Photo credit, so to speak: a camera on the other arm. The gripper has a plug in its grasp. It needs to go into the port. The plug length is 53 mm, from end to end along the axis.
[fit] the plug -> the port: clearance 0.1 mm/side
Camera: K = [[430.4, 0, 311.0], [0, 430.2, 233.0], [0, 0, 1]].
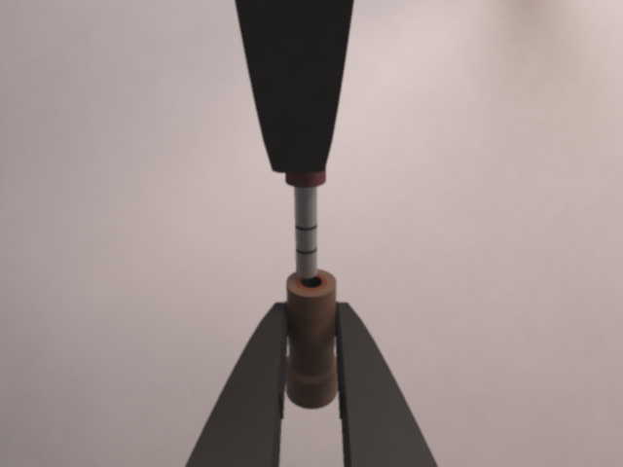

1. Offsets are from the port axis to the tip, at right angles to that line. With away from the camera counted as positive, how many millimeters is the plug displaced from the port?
2 mm
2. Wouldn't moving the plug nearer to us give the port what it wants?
Yes
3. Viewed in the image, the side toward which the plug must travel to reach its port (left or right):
Right
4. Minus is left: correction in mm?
1 mm
